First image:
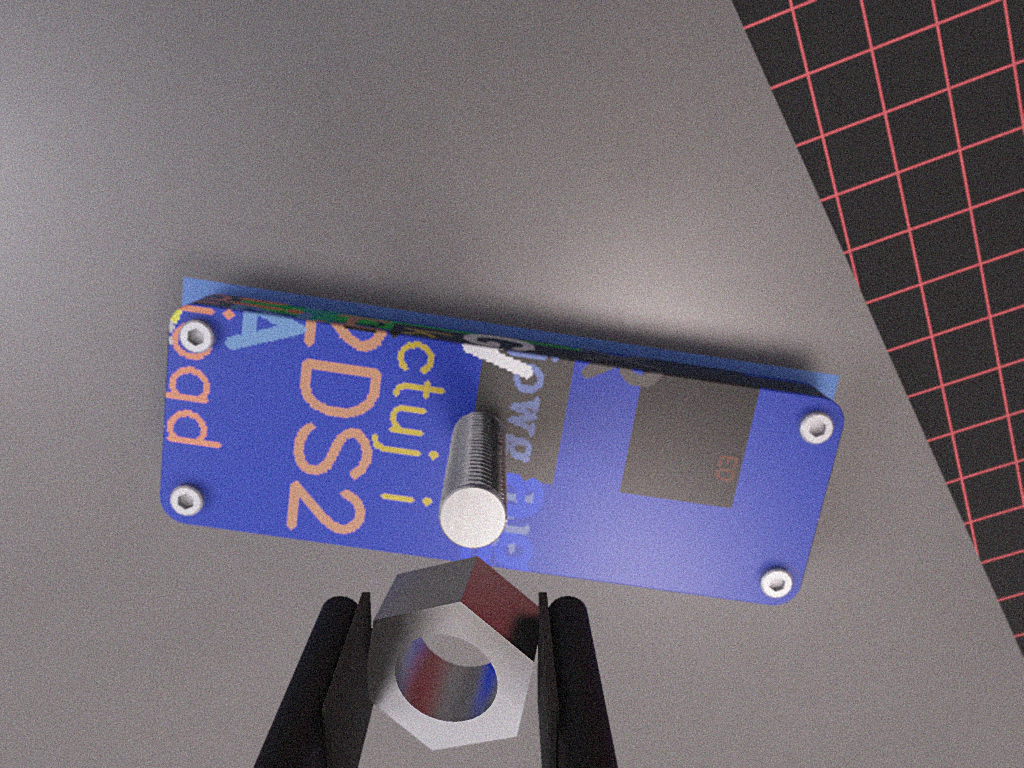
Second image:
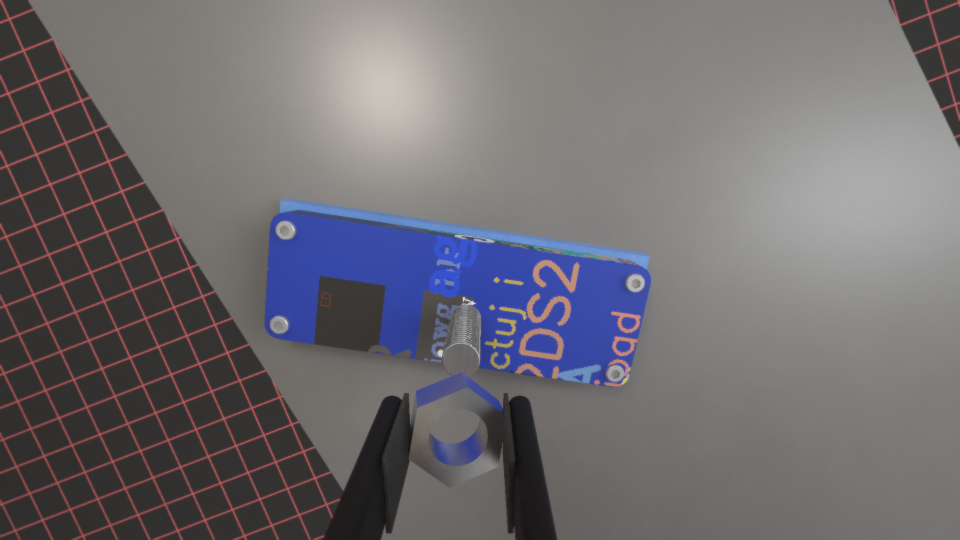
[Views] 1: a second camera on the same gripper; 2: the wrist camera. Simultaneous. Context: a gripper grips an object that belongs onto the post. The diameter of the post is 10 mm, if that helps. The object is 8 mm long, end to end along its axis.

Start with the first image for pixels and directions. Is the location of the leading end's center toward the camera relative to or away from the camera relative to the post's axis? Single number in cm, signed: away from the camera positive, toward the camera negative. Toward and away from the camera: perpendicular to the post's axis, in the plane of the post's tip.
0.0
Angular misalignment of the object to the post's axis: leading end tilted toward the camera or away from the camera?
toward
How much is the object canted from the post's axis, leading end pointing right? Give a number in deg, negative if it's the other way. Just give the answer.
9.3
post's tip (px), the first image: (472, 517)
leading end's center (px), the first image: (464, 626)
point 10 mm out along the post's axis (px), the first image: (470, 549)
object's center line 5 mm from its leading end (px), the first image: (453, 656)
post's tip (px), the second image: (460, 360)
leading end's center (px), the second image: (453, 417)
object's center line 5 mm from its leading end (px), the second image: (456, 429)
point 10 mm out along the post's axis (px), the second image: (458, 377)
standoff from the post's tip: 2.8 cm
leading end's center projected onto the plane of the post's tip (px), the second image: (460, 360)
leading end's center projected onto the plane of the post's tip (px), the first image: (473, 517)
